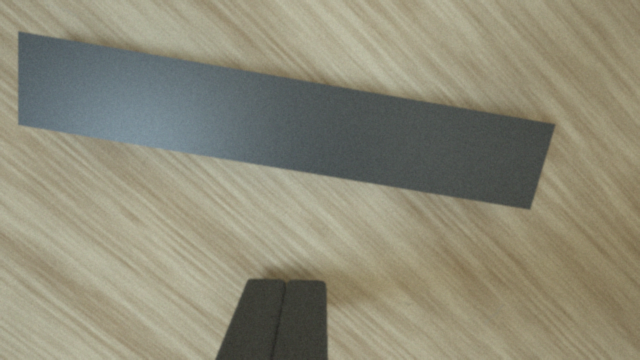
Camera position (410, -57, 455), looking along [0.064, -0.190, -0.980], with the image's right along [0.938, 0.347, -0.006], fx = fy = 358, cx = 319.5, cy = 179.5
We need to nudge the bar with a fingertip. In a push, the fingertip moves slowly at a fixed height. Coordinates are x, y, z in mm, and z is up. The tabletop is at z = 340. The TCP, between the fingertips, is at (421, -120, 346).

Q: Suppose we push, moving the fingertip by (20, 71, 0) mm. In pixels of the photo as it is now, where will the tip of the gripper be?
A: (427, 117)

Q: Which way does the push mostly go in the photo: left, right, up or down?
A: up

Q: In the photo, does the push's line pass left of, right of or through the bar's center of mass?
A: Right of it

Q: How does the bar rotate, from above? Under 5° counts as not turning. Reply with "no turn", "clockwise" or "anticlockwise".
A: anticlockwise
